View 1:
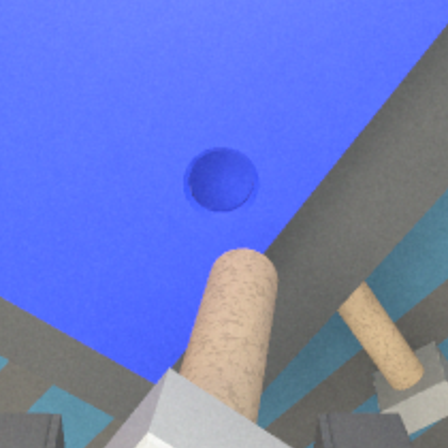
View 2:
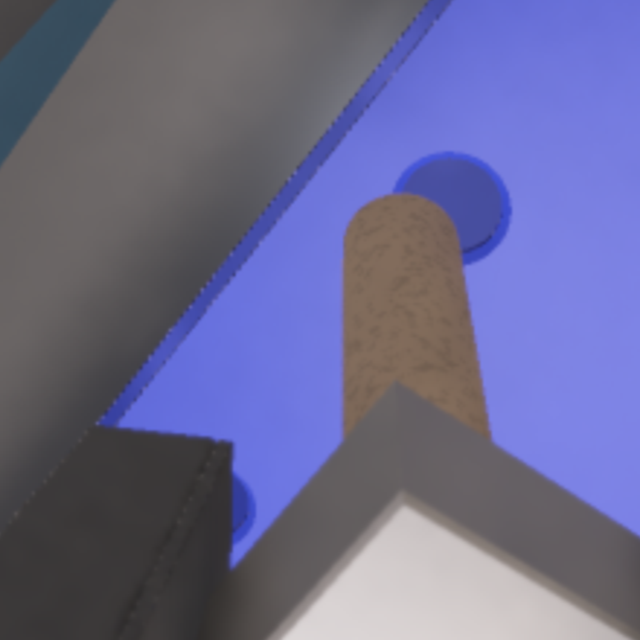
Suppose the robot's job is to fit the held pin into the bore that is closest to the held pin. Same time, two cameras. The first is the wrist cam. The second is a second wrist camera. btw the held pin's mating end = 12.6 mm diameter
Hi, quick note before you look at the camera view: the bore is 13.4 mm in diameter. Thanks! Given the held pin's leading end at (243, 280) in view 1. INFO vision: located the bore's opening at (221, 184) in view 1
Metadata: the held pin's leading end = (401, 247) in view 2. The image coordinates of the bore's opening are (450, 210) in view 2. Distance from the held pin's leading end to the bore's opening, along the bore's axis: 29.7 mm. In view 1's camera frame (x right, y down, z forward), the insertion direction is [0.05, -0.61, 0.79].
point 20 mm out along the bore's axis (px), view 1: (218, 226)
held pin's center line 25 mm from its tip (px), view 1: (227, 349)
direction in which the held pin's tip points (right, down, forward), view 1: [0.15, -0.57, 0.81]
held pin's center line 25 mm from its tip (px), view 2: (410, 358)
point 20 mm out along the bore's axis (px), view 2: (445, 269)
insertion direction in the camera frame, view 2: [-0.04, -0.46, 0.89]
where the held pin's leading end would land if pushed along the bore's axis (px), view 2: (415, 161)
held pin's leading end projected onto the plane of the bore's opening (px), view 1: (244, 212)
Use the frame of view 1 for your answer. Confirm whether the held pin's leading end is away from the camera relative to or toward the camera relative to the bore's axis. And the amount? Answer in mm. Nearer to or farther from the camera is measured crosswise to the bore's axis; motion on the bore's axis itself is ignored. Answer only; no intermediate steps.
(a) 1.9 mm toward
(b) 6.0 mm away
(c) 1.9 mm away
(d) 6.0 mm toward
b
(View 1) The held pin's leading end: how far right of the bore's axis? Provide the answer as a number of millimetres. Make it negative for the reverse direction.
5.0
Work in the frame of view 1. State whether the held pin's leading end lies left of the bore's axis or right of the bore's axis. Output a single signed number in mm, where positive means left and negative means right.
-5.0
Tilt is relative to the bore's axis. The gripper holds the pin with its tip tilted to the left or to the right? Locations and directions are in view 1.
The tip is tilted to the right.
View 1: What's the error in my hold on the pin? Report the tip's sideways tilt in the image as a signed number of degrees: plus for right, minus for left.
6°
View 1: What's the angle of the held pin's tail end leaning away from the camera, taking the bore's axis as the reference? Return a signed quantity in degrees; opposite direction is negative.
-2
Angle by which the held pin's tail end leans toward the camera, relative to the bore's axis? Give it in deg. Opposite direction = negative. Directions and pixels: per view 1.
2
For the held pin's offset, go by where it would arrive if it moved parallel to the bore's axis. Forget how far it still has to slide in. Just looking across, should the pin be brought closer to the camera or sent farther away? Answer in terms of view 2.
farther away
